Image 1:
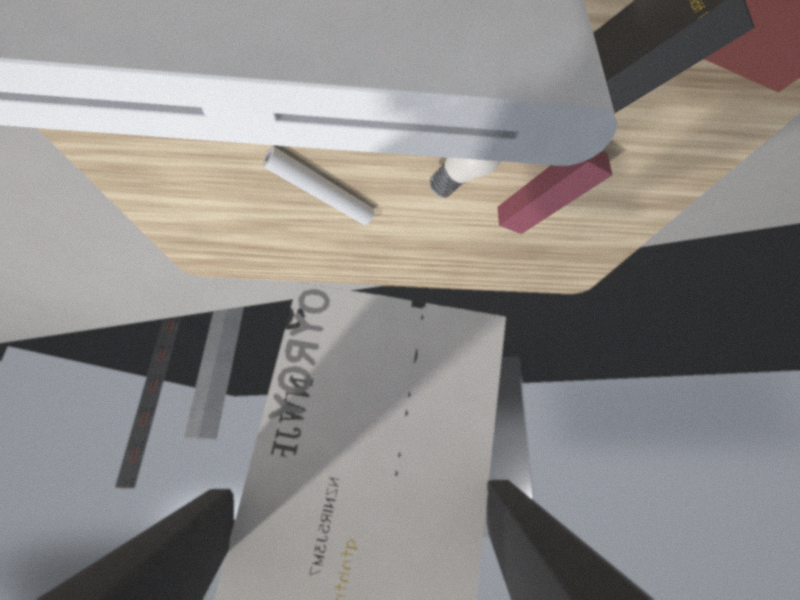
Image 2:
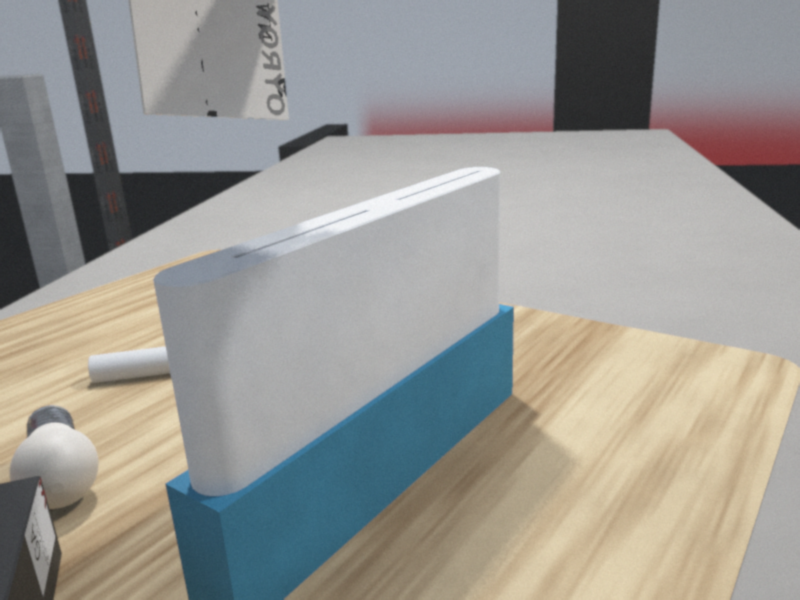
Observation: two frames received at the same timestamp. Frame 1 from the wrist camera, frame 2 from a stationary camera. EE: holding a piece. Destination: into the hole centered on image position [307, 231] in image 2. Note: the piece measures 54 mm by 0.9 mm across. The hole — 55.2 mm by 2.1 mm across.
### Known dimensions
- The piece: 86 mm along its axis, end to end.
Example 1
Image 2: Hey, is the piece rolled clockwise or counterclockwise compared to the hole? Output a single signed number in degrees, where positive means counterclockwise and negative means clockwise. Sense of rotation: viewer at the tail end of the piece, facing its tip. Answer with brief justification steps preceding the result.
Across its tip, its midline runs from [149, 114] to [284, 119]
Matched to the hole, that would run from [145, 114] to [288, 119]
So it's rolled about 3° counterclockwise
So: +3

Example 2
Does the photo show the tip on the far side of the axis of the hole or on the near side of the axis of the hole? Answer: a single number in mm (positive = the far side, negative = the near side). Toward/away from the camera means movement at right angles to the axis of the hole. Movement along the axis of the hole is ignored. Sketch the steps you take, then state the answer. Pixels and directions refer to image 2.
Image 2: tip at [224, 117], hole at [307, 231]
Image 1: tip at [400, 299], hole at [398, 127]
Let g be the gap along the axis, d the offset away from image 2's camera, and s the offset to the right in image 2
s ≈ -19.8 mm
In image 2 it looks 34.5 mm out along the axis: 0.97 g + 0.26 d + 0.01 s = 34.5
In image 1 it looks 2.3 mm across the axis (right is positive): -0.7 d - 0.71 s = 2.3
Solving: g = 31.3 mm, d = 16.8 mm
So: +16.8

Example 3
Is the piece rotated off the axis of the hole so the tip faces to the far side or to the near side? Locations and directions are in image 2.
Near side
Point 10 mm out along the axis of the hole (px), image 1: [396, 161]
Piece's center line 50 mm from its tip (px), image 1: [361, 512]
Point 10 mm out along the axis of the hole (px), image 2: [304, 196]
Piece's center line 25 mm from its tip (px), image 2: [213, 26]
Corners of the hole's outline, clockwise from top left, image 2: [232, 256], [364, 209], [369, 210], [237, 257]
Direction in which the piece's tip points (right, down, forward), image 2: [0.07, 0.98, 0.18]
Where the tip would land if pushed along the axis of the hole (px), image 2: [238, 223]
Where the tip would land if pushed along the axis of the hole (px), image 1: [403, 199]
